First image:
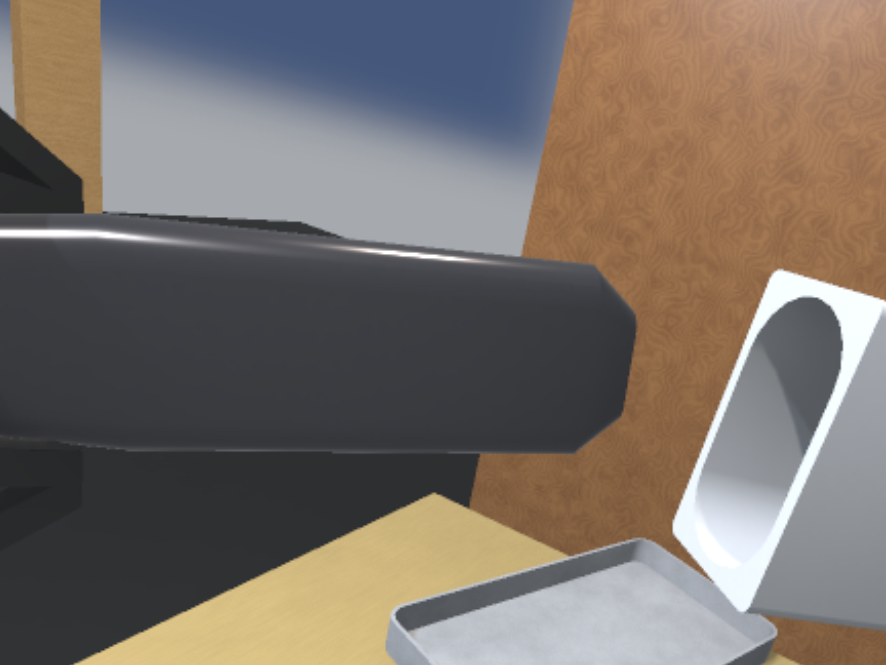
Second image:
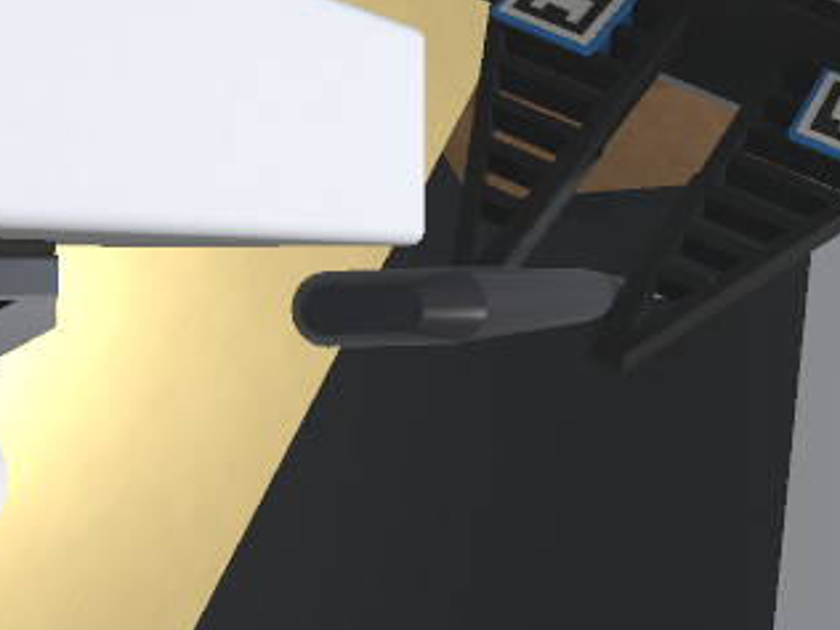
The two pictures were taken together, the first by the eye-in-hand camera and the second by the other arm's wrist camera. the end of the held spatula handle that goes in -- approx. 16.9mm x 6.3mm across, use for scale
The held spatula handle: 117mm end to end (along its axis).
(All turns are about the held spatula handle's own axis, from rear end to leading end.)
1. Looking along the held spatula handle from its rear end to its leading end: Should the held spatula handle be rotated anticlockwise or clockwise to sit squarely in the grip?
Anticlockwise
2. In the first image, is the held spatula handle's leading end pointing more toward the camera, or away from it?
Away
